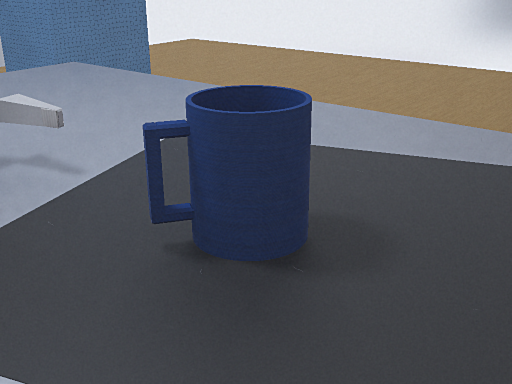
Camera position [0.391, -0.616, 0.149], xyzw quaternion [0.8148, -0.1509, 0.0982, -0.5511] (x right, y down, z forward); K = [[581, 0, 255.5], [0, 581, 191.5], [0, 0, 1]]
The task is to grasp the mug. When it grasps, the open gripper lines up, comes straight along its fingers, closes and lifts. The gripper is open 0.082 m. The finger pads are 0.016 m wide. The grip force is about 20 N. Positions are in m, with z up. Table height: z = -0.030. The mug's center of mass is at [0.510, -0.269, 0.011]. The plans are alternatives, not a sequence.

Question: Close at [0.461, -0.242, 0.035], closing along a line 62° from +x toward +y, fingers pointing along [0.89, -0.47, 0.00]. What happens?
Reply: A finger catches its edge, and pushes it aside.

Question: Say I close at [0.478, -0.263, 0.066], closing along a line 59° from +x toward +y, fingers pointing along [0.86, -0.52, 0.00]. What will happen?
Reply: A finger catches its edge, and pushes it aside.

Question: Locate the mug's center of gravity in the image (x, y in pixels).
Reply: [240, 179]

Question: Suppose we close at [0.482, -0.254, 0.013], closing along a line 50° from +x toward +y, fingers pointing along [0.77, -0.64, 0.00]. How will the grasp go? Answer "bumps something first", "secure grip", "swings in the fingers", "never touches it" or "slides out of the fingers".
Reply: secure grip

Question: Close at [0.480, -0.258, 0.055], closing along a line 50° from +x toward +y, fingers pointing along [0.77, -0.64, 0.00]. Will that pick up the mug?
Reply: Yes.

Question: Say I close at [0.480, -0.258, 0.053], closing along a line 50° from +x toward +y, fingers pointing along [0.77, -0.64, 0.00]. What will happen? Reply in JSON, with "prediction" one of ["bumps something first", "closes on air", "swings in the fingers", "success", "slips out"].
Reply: {"prediction": "success"}

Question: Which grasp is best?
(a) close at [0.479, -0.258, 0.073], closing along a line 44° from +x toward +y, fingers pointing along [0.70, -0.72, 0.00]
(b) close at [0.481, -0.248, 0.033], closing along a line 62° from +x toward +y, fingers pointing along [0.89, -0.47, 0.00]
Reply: (b)

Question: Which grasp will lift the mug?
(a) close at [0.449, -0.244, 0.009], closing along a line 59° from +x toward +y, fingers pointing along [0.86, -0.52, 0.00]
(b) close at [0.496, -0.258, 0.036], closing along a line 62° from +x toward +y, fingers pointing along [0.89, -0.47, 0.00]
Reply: (b)
